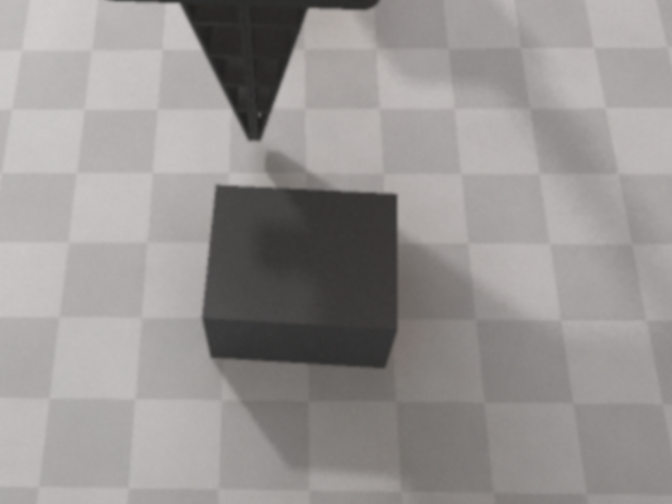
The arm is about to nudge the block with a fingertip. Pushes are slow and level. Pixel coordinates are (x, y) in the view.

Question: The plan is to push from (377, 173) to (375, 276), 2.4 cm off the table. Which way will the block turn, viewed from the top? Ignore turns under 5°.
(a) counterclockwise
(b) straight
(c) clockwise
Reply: c
